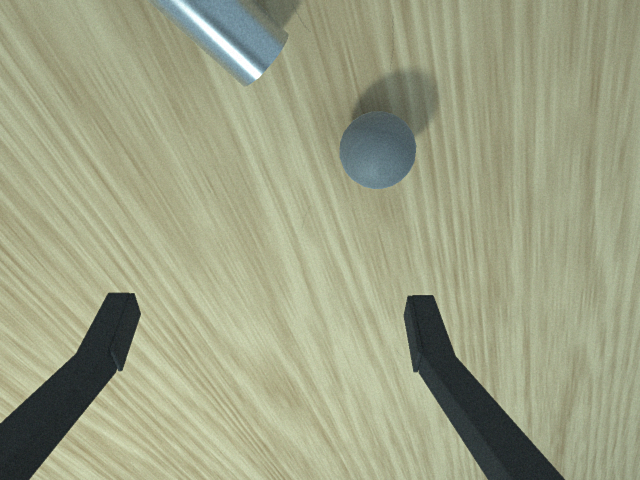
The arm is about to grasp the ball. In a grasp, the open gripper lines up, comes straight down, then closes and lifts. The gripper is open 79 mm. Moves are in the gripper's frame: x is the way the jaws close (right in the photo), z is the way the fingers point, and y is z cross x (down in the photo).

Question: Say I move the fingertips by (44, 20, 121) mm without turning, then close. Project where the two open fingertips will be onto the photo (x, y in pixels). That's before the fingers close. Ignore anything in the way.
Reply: (296, 150) and (452, 152)

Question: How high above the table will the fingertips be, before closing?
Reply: 21 mm

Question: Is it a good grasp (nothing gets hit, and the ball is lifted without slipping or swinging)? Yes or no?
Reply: Yes

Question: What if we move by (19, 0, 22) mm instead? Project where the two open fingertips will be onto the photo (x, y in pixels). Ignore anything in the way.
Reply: (212, 254) and (452, 256)

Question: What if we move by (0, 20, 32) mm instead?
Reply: (171, 273) and (386, 275)
